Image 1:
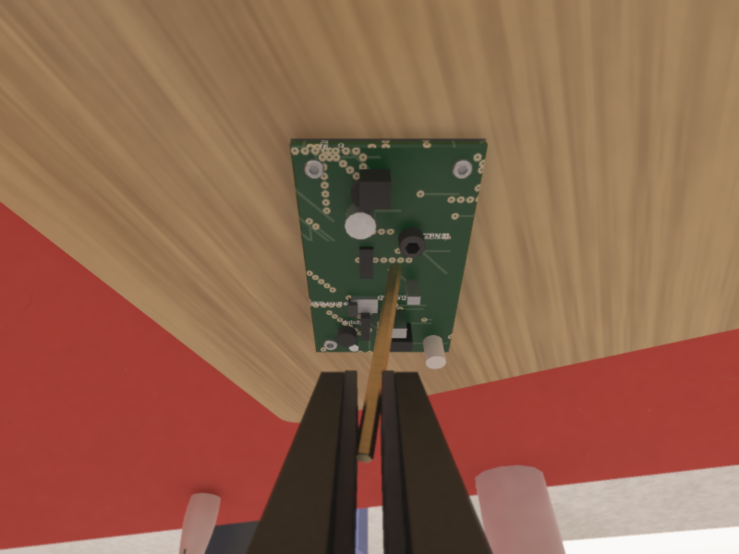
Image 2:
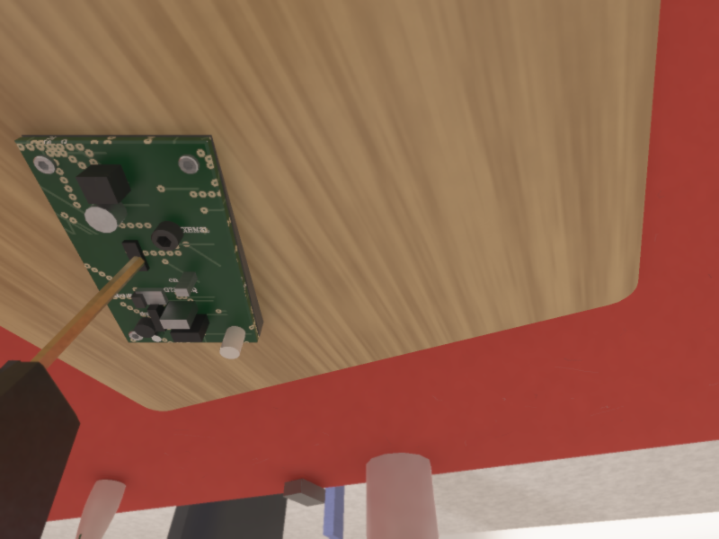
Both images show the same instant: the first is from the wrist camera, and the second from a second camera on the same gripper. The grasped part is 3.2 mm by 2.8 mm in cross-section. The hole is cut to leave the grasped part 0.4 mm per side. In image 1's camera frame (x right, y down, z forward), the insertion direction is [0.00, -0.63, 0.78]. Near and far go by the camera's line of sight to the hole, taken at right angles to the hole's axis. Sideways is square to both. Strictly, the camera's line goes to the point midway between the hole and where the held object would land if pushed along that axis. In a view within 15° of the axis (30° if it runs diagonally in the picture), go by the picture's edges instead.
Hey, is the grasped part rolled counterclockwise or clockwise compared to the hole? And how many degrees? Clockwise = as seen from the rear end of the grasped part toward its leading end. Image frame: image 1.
0°
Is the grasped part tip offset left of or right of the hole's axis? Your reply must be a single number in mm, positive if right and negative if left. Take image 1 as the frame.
-4.9
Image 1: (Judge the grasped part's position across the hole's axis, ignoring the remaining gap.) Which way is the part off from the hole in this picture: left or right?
left
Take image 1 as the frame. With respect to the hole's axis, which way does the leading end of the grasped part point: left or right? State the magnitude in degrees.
9° right
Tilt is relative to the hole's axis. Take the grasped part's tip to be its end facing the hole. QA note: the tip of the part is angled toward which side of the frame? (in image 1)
Right
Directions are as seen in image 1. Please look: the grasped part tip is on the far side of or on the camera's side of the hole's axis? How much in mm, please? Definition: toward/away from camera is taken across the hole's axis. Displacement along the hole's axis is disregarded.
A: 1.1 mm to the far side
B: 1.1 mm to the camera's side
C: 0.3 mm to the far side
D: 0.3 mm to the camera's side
A
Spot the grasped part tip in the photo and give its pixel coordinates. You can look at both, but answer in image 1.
(395, 267)
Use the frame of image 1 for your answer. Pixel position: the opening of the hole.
(412, 248)
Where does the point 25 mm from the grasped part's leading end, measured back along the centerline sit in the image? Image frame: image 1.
(383, 340)
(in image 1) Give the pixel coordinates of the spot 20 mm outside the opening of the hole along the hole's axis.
(419, 299)
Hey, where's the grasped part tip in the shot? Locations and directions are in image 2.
(139, 260)
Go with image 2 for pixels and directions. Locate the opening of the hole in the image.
(163, 241)
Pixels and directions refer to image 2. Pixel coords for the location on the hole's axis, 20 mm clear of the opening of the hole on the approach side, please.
(130, 291)
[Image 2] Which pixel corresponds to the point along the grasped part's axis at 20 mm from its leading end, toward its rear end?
(86, 314)
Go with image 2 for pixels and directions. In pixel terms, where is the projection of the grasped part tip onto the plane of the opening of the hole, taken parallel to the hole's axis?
(148, 246)
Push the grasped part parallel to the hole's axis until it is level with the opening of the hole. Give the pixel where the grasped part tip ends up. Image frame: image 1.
(394, 253)
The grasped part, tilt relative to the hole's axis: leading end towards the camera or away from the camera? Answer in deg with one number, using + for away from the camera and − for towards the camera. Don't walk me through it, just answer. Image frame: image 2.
-6
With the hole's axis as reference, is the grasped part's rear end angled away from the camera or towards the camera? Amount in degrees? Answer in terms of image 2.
6° away
